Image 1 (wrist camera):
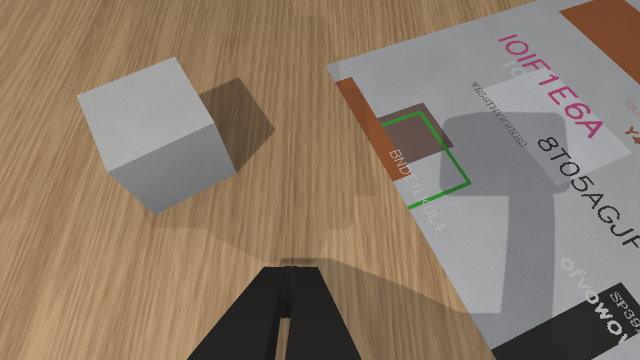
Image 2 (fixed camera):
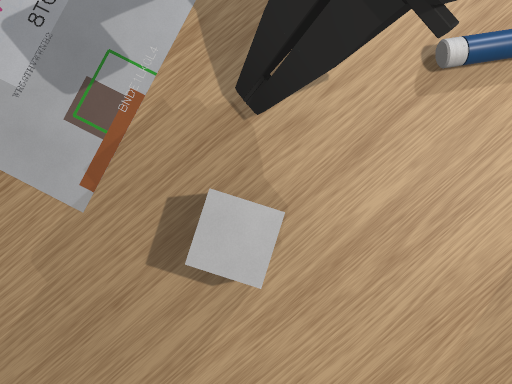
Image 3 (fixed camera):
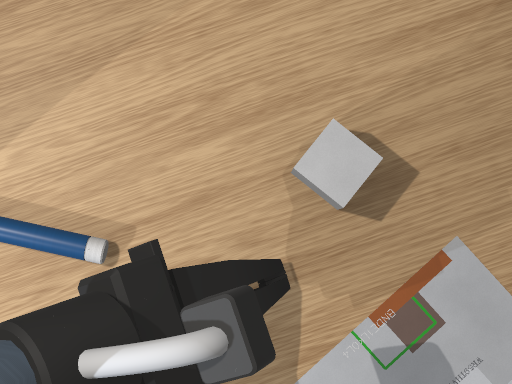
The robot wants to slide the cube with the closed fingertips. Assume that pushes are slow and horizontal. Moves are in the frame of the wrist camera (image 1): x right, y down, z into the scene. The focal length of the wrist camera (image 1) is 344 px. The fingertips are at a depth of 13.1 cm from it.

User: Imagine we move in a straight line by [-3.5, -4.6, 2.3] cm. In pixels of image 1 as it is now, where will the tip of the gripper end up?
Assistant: [218, 158]

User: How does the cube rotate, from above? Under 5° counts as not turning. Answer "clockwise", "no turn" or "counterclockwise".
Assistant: counterclockwise

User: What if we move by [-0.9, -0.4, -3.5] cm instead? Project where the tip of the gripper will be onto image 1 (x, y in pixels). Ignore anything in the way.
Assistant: [246, 293]

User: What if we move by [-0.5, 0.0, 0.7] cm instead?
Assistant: [279, 269]

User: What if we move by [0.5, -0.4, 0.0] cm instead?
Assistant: [305, 262]
